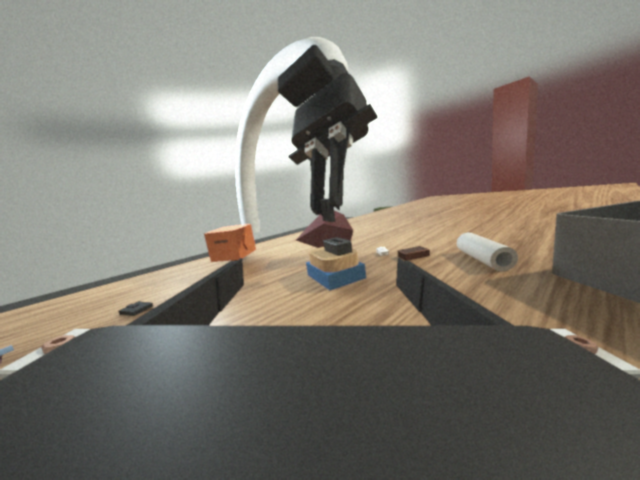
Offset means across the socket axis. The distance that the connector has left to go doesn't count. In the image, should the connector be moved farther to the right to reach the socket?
Yes
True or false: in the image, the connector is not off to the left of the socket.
False
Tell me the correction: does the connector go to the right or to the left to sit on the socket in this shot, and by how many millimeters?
To the right, 5.9 millimeters
